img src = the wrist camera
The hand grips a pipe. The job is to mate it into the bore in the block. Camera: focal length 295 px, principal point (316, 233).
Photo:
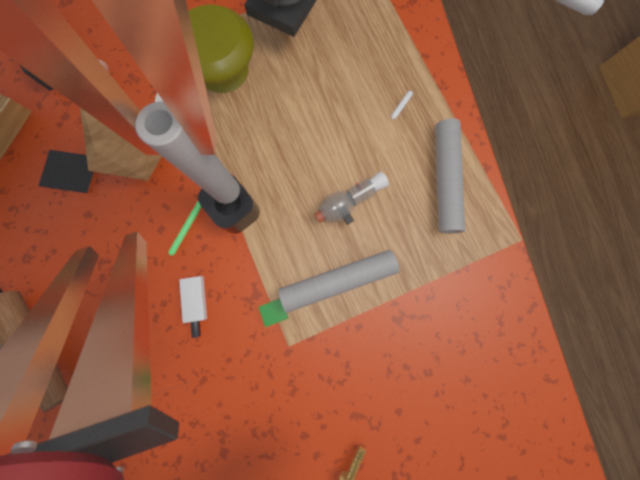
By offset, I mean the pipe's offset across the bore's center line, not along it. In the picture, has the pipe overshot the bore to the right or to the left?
It has overshot to the right.
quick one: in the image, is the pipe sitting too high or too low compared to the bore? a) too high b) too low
a
